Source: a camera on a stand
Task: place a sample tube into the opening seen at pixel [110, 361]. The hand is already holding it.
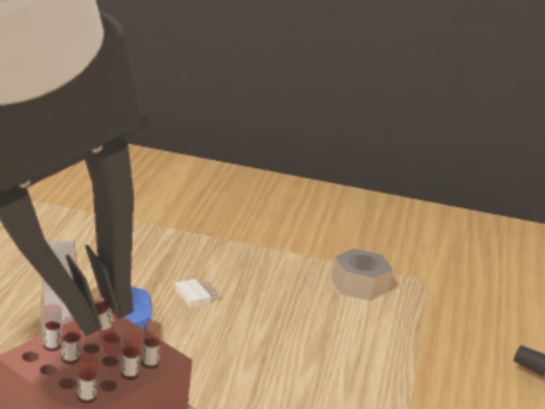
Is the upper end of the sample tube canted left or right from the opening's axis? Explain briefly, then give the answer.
Tip at (113, 350)
30 mm back along its center line: (101, 311)
If it were straight, that would be at (116, 301)
The difference has a component of 15.0 px left
At about 2.04 px/mm, that's 15.0 / 2.04 = 7.4 mm
Its upper end leans asin(7.4 / 30) = 14° that way, so its tip points right
=> Left
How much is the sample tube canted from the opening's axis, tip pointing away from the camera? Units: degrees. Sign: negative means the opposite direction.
+14
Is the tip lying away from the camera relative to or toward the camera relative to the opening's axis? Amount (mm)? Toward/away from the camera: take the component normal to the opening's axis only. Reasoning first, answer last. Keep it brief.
Tip at (113, 350), opening at (110, 361)
Gap along the axis ≈ 10.4 mm
Pushed straight in, it lands at (113, 367)
Its miss has a component of 6.2 px toward the camera
Scale that way ≈ 1.16 px/mm
Offset = 6.2 / 1.16 = 5.3 mm
=> Toward, 5.3 mm
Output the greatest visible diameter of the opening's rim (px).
18 px
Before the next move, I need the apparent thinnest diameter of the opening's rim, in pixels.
11 px
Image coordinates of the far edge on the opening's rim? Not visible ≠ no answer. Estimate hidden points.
(110, 356)
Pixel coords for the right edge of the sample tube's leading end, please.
(121, 350)
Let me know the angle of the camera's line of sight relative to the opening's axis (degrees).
54 degrees
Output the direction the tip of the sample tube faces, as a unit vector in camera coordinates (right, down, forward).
[0.20, 0.73, 0.66]
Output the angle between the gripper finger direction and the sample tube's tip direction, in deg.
0 degrees
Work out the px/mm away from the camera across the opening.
1.2
